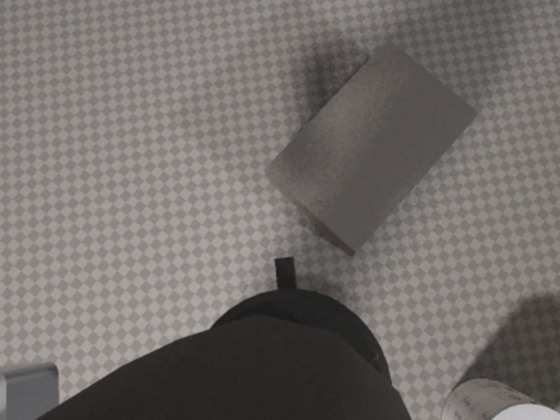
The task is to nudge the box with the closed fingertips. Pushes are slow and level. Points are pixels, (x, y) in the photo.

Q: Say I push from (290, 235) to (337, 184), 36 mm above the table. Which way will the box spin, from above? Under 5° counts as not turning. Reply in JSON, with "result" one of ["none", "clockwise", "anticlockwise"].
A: {"result": "none"}
